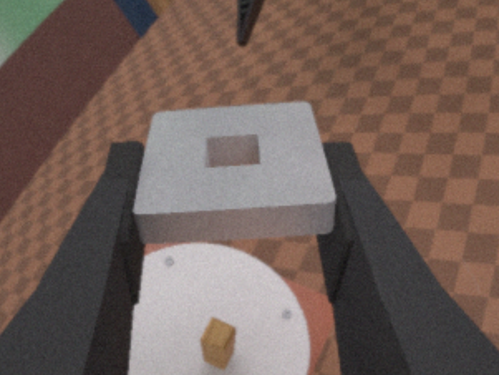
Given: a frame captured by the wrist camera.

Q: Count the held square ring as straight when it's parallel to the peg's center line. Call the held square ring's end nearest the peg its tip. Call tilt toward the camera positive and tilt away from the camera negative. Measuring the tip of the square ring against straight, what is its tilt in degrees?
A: +21°

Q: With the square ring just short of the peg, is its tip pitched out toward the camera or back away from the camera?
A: Out toward the camera

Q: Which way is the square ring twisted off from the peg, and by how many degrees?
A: Counterclockwise, 27°

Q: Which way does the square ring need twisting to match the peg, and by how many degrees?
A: Clockwise, 27°

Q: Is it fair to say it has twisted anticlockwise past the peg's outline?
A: Yes

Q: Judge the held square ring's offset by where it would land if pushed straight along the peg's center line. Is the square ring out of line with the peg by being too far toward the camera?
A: No

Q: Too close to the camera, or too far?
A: Too far.

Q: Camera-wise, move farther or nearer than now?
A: Nearer

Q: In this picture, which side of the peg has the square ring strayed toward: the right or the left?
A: It has strayed toward the right.

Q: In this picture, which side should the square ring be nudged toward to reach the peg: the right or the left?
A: It should be nudged toward the left.
